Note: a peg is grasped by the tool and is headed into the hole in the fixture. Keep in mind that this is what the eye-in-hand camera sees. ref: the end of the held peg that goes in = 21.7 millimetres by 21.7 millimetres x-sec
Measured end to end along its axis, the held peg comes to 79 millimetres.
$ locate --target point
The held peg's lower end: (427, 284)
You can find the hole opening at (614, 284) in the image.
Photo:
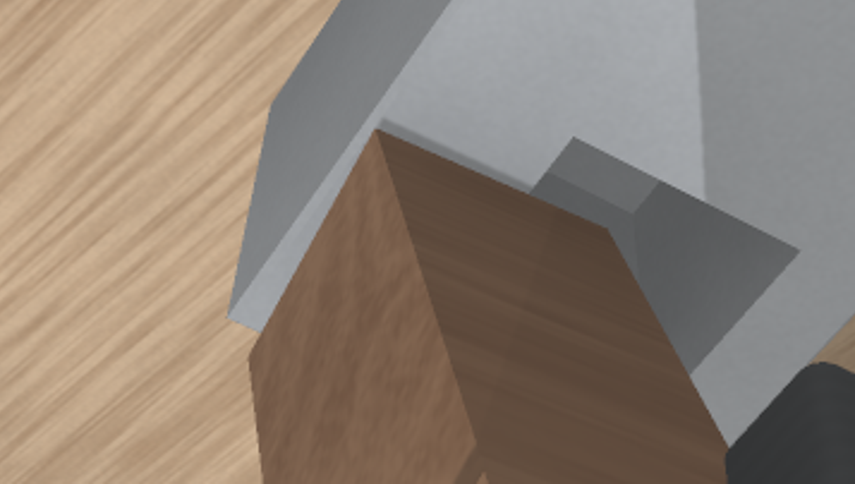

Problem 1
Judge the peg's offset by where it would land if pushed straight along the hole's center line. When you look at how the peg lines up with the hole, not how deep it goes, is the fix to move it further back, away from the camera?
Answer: Yes
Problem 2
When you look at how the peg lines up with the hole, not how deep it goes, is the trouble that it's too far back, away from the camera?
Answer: No
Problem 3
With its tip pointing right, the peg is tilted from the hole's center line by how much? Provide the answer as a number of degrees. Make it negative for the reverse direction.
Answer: -11.8
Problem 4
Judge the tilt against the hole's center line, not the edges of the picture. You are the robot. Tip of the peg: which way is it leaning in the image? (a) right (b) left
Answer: b
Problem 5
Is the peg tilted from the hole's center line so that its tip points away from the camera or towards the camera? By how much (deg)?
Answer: away, 12.6 deg
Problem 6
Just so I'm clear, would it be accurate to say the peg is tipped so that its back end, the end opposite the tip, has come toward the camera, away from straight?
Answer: Yes
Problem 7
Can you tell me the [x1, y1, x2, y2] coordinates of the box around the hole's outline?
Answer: [431, 136, 801, 418]
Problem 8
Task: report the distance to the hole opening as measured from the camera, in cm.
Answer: 15.4 cm
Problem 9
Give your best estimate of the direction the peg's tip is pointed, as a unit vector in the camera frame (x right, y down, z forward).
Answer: [-0.20, -0.28, 0.94]
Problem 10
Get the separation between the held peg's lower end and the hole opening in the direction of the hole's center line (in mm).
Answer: 4.7 mm
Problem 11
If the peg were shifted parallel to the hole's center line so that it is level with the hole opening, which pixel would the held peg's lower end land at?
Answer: (429, 246)
